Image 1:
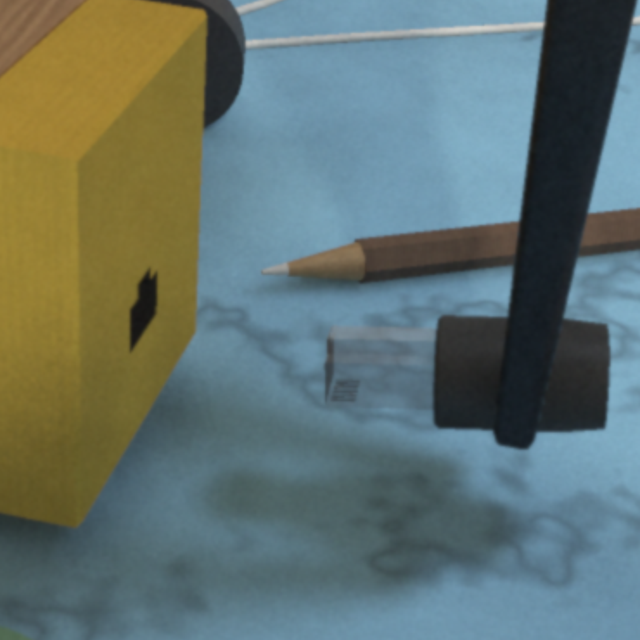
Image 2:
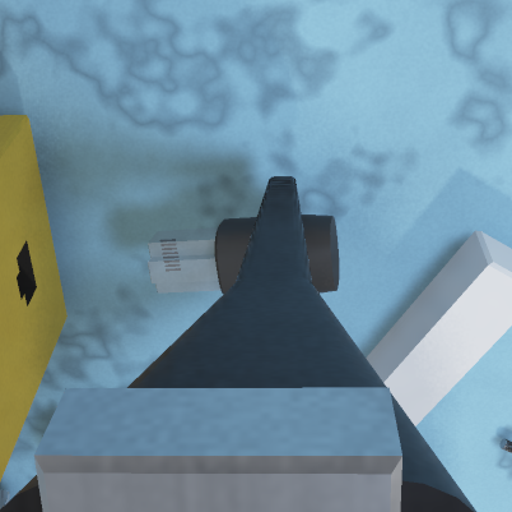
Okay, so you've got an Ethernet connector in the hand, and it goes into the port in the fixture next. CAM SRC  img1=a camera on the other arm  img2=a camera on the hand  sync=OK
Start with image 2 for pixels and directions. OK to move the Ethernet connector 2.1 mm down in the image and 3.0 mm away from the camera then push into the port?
No. That move goes the wrong way. Tilt the Ethernet connector's back end 2.0 deg down in the image and 8.9 deg away from the camera, pivoting on its tip. Turn it 8.6 deg counterclockwise, as seen from its back end. Shift the Ethernet connector 2.1 mm down in the image and 3.0 mm towards the camera. Then slide it straight in.
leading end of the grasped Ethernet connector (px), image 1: (329, 368)
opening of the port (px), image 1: (143, 311)
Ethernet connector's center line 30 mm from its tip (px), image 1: (544, 374)
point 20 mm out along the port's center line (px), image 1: (281, 337)
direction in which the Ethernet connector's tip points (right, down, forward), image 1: [-1.00, -0.03, 0.08]
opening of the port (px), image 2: (27, 273)
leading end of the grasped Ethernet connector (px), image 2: (156, 261)
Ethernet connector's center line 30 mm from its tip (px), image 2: (294, 255)
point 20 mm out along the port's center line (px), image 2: (120, 272)
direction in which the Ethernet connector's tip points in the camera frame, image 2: [-0.98, 0.06, 0.20]
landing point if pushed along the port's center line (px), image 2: (31, 263)
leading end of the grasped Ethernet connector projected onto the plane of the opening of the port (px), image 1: (143, 333)
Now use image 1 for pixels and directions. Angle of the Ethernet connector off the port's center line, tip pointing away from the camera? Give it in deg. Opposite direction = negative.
-2.2
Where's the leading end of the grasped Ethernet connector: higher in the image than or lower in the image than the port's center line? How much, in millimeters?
lower, 3.1 mm
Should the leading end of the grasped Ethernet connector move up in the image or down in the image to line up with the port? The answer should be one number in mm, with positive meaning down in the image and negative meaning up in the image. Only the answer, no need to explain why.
-3.1
